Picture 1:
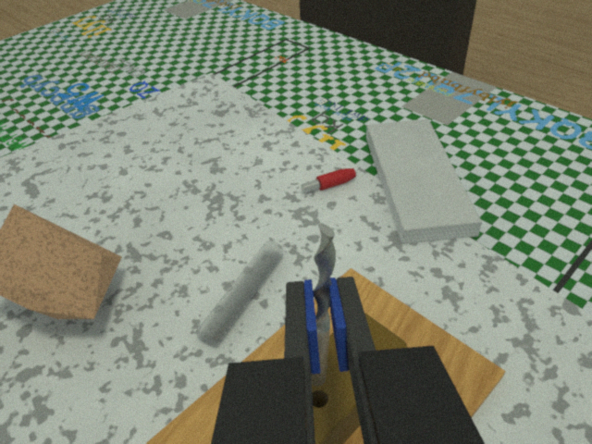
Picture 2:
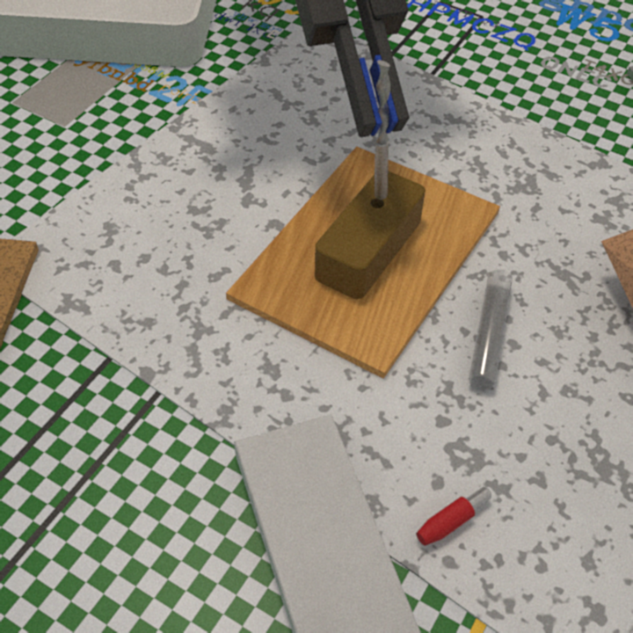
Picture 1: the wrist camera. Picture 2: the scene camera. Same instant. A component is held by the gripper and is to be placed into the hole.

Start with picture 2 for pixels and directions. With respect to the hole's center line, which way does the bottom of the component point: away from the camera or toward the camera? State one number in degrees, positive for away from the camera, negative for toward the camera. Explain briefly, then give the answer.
Bottom at (380, 195)
50 mm back along its center line: (382, 109)
If it were straight, that would be at (389, 108)
The difference has a component of 1.9 px toward the camera
At about 1.54 px/mm, that's 1.9 / 1.54 = 1.2 mm
Its back end leans asin(1.2 / 50) = 1° that way, so its bottom points away from the camera
So: 1
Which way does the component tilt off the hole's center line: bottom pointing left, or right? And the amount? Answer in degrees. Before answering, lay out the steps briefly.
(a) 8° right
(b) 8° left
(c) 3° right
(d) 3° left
Bottom at (380, 195)
50 mm back along its center line: (382, 109)
If it were straight, that would be at (389, 108)
The difference has a component of 6.8 px left
At about 2.41 px/mm, that's 6.8 / 2.41 = 2.8 mm
Its back end leans asin(2.8 / 50) = 3° that way, so its bottom points right
So: c
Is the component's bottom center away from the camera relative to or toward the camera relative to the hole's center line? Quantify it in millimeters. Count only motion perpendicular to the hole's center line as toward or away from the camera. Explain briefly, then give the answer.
Picture 2: bottom at (380, 195), hole at (377, 203)
Picture 1: bottom at (317, 379), hole at (318, 398)
Let g be the gap along the axis, d the offset away from picture 2's camera, and s the offset to the right in picture 2
s ≈ 1.3 mm
In picture 2 it looks 3.5 mm out along the axis: 0.72 g + 0.7 d = 3.5
In picture 1 it looks 6.6 mm out along the axis: 0.45 g - 0.83 d + 0.32 s = 6.6
Solving: g = 7.9 mm, d = -3.2 mm
So: 3.2 mm toward
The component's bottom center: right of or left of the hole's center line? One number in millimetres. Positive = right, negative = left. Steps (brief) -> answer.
Bottom at (380, 195), hole at (377, 203)
Gap along the axis ≈ 7.9 mm
Pushed straight in, it lands at (379, 208)
Its miss has a component of 2.8 px right
Scale that way ≈ 2.15 px/mm
Offset = 2.8 / 2.15 = 1.3 mm
So: 1.3
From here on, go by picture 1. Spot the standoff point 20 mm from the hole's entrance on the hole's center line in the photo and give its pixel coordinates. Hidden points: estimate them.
(317, 369)
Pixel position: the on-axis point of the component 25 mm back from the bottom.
(319, 338)
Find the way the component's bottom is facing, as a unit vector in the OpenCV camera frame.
[-0.01, 0.72, 0.69]
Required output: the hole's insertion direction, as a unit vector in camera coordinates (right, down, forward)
[0.06, 0.72, 0.69]
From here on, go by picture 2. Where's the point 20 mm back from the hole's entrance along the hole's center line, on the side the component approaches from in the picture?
(380, 171)
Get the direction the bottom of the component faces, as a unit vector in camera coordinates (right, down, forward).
[0.04, 0.60, 0.80]
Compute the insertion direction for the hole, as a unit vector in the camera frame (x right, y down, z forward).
[-0.02, 0.62, 0.78]
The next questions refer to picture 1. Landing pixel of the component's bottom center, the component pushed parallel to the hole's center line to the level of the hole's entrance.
(318, 390)
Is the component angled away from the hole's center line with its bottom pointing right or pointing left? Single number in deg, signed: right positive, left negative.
-4
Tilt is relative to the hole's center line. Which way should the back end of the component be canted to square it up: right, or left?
It should be canted left.
